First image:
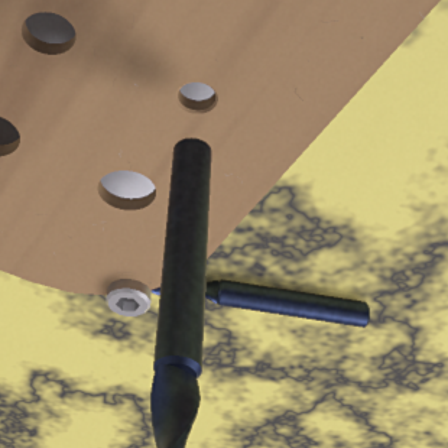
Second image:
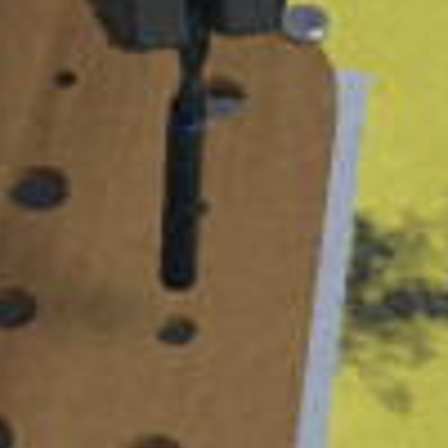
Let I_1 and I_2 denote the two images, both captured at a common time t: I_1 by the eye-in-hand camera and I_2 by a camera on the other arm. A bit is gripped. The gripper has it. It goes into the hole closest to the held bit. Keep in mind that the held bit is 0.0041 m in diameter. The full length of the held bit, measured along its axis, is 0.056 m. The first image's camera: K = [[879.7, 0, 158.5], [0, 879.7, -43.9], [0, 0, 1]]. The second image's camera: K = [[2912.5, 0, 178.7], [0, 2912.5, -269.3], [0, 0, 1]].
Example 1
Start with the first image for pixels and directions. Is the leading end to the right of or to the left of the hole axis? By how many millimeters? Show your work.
Leading end at (192, 148), hole at (196, 98)
Gap along the axis ≈ 7.8 mm
Pushed straight in, it lands at (196, 97)
Its miss has a component of 0.4 px to the left
Scale that way ≈ 8.8 px/mm
Offset = 0.4 / 8.8 = 0.0 mm
Final answer: 0.0 mm
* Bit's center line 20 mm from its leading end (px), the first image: (181, 317)
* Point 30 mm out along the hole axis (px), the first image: (179, 341)
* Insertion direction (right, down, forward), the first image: [0.08, -0.56, 0.82]
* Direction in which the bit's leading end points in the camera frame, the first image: [0.08, -0.56, 0.82]
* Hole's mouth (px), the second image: (175, 329)
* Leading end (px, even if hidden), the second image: (177, 280)
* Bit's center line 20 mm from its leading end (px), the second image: (184, 150)
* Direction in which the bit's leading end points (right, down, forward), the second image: [-0.04, 0.80, 0.60]
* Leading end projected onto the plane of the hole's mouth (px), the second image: (174, 328)
